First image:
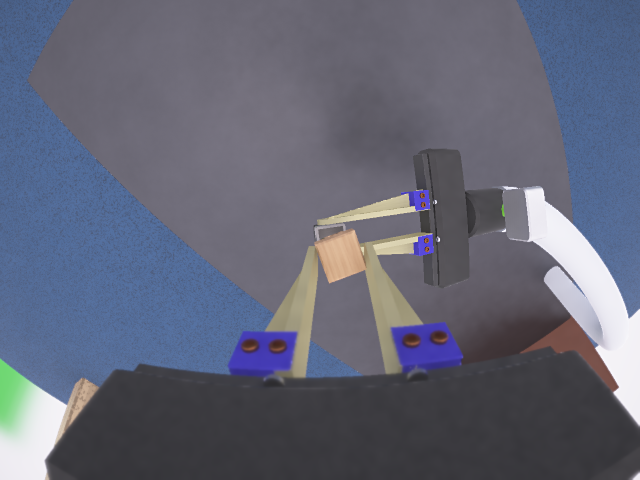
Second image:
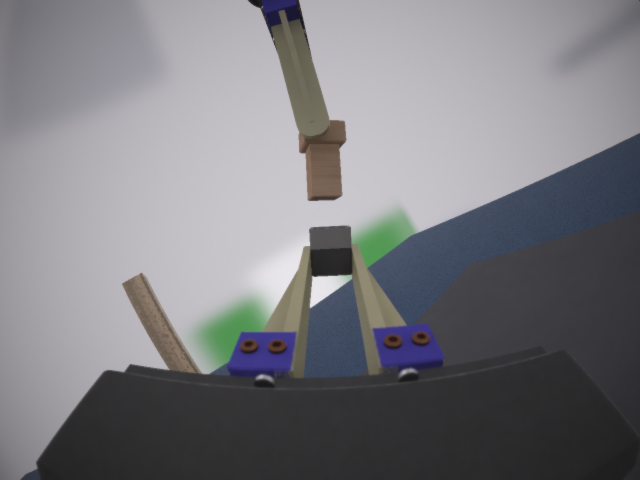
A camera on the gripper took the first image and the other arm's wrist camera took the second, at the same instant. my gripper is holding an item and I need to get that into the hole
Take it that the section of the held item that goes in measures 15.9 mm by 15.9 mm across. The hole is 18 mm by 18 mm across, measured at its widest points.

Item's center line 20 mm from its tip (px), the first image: (338, 250)
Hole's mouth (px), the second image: (329, 227)
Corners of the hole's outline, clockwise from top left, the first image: (318, 229), (342, 225), (345, 250), (321, 254)
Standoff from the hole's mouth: 15.5 mm
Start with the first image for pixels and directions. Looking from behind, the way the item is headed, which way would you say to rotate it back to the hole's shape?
Clockwise.
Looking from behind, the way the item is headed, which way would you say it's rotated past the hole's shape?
Counterclockwise.
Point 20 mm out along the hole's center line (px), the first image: (336, 243)
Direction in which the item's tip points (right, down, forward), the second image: [0.05, 1.00, 0.01]
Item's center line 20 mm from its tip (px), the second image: (322, 163)
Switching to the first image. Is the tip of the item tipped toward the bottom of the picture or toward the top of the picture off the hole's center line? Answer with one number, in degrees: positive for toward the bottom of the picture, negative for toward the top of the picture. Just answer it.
-0.6
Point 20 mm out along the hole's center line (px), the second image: (327, 190)
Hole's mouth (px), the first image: (332, 240)
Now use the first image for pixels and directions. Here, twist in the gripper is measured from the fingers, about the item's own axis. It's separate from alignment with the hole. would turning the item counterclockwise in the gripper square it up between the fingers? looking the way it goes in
no
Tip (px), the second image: (324, 198)
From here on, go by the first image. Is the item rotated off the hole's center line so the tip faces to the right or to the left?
Right
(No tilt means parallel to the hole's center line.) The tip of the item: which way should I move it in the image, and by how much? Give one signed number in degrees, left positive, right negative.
4.7°
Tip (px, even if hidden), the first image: (335, 245)
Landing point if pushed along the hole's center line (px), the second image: (325, 227)
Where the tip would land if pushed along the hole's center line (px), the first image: (332, 243)
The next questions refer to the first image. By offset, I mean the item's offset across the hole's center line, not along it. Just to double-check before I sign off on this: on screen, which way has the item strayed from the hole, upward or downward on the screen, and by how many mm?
Downward, 2.1 mm
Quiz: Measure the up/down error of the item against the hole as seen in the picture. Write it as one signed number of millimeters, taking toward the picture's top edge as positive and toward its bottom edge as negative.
-2.1 mm
